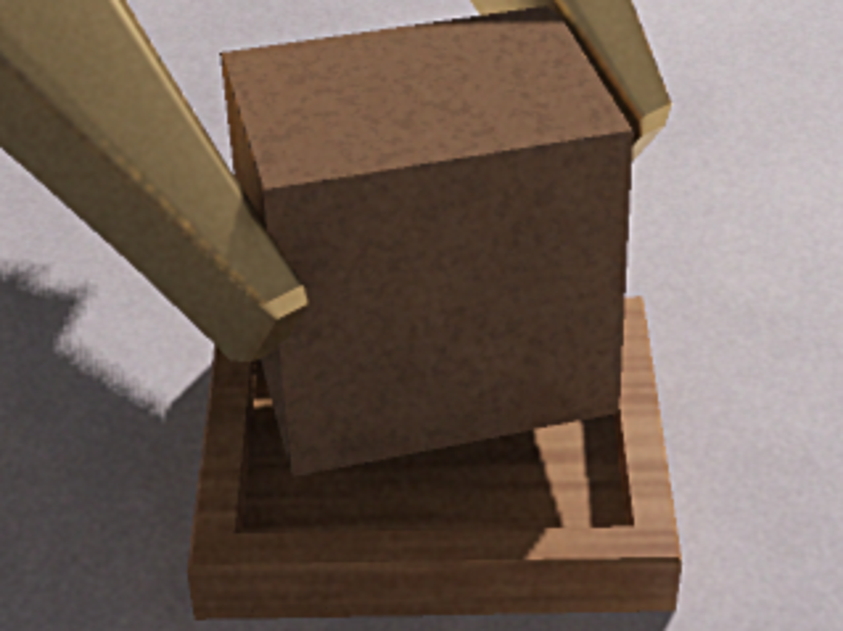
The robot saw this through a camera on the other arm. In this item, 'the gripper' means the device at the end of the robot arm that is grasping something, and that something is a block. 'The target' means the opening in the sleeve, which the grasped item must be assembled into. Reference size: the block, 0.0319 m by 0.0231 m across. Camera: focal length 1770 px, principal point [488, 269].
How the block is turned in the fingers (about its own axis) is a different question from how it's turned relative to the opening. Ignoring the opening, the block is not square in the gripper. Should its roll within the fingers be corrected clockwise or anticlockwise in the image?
Anticlockwise
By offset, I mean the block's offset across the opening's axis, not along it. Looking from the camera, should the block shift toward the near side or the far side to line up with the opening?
Near side
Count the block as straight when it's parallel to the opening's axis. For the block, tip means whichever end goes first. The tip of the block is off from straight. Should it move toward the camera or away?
away
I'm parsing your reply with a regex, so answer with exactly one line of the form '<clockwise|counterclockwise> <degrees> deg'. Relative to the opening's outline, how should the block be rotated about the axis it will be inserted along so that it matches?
clockwise 13.7 deg
